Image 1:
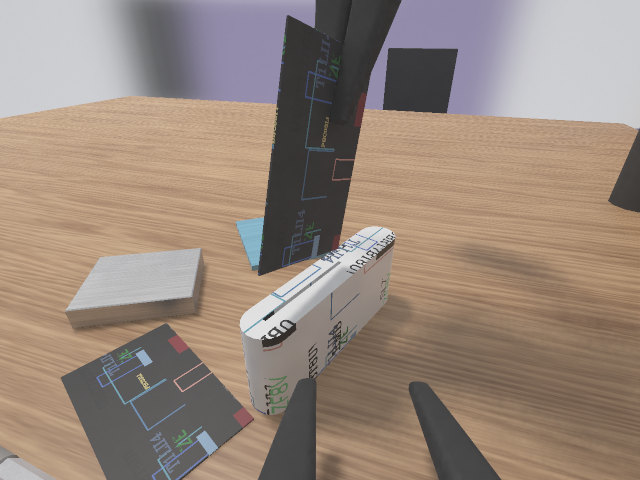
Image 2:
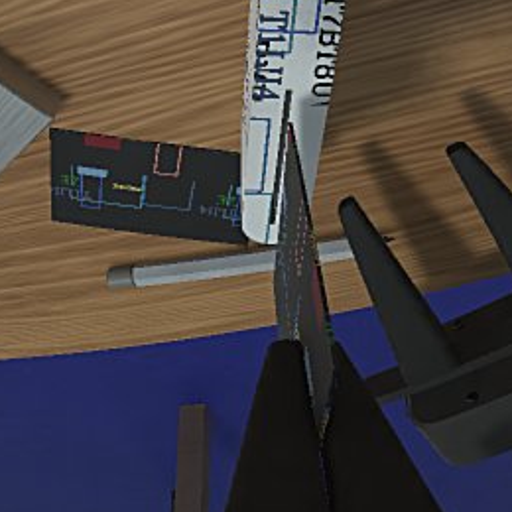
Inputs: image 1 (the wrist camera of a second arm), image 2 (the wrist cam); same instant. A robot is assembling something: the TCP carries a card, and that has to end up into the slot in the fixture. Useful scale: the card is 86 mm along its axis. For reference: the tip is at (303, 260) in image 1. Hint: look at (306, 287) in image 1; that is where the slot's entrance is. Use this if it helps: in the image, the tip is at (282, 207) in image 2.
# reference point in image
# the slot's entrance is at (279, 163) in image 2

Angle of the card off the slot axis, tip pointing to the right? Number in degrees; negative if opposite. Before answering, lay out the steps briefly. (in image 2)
Tip at (282, 207)
50 mm back along its center line: (298, 332)
If it were straight, that would be at (291, 365)
The difference has a component of 8.8 px to the right
At about 4.46 px/mm, that's 8.8 / 4.46 = 2.0 mm
Its rear end leans asin(2.0 / 50) = 2° that way, so its tip points to the left
Answer: -2

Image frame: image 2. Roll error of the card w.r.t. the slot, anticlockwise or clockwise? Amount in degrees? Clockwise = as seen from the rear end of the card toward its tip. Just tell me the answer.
0 degrees

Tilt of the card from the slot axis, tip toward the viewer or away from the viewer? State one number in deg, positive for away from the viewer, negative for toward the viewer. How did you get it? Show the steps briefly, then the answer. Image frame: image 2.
If it were straight, the card would be seen about 48° from end-on
It's seen about 34° from end-on
Its rear end leans 48 - 34 = 14° toward the viewer, so its tip points away from the viewer
Answer: +14
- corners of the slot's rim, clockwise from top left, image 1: (262, 318), (338, 261), (341, 262), (266, 320)
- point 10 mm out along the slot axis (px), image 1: (306, 269)
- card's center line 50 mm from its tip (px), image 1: (321, 143)
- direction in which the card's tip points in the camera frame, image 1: [-0.16, 0.94, 0.32]
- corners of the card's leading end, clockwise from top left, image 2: (288, 126), (291, 126), (276, 278), (273, 278)
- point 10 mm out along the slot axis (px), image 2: (281, 187)
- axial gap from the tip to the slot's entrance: 16.0 mm
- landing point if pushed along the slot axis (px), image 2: (279, 167)
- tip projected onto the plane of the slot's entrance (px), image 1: (304, 289)
